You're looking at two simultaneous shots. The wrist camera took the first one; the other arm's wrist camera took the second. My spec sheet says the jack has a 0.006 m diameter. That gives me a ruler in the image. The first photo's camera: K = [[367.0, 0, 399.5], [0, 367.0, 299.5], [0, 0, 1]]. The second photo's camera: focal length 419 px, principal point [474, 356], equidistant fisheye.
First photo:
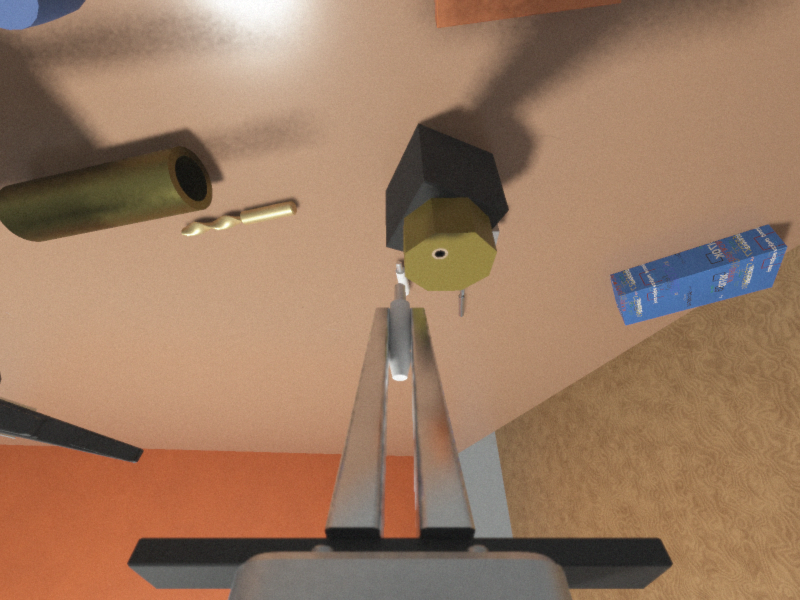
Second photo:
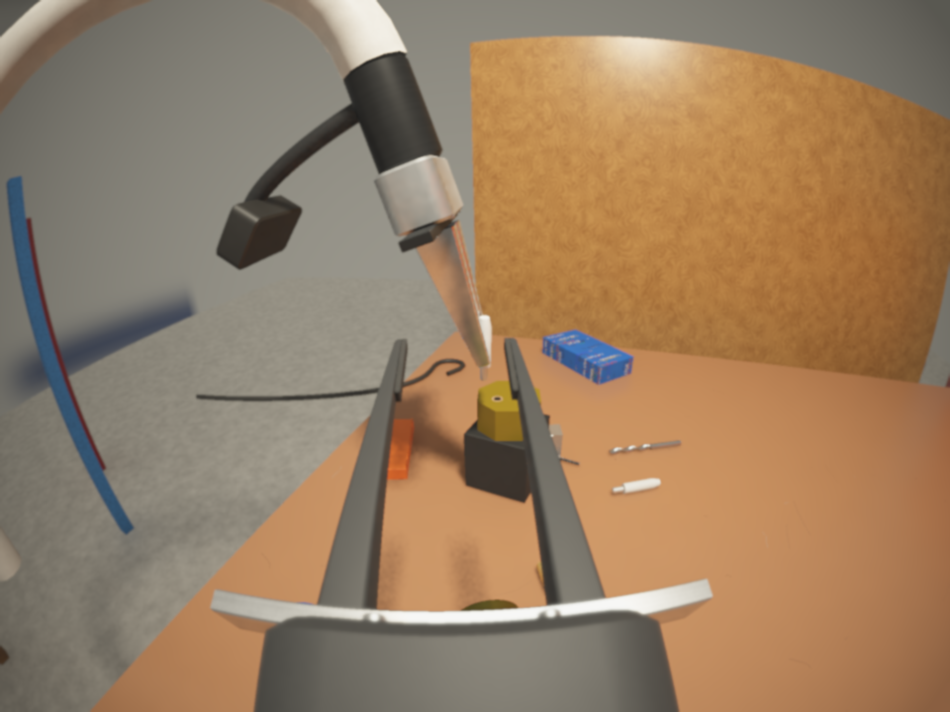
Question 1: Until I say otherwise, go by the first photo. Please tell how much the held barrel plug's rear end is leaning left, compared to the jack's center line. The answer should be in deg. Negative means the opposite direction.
2
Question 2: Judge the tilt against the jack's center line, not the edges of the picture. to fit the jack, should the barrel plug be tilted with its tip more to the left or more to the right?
left
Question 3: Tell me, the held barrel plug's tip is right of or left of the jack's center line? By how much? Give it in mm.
Left, 22 mm
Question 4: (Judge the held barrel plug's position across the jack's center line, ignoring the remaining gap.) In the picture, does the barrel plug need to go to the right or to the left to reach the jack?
It needs to go to the right.
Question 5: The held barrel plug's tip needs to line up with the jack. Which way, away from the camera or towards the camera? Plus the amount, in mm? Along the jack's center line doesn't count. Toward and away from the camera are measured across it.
Away, 12 mm
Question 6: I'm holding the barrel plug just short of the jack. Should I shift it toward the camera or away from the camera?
I should shift it away from the camera.
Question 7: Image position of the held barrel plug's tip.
[400, 285]
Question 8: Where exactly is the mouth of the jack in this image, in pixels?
[440, 253]
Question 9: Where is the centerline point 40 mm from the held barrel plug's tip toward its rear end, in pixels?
[400, 362]
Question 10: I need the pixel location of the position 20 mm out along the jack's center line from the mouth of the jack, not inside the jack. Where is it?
[443, 282]
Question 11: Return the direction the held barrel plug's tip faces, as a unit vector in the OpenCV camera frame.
[0.00, -0.84, 0.55]
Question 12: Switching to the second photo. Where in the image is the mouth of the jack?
[497, 398]
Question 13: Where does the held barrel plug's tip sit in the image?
[483, 379]
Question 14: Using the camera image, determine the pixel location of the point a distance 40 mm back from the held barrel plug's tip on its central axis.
[484, 327]
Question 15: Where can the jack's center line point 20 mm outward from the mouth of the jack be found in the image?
[497, 376]
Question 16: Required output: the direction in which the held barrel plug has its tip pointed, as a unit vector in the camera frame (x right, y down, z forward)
[0.00, 0.91, 0.43]
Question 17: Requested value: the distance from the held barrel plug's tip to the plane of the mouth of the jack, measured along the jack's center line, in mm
28 mm
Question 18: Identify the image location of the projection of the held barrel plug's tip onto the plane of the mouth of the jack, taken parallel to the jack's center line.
[484, 413]
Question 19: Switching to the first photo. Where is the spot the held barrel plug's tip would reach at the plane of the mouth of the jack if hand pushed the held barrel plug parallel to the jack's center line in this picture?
[398, 242]
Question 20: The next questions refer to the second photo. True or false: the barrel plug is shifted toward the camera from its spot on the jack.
True
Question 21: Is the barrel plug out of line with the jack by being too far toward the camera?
Yes
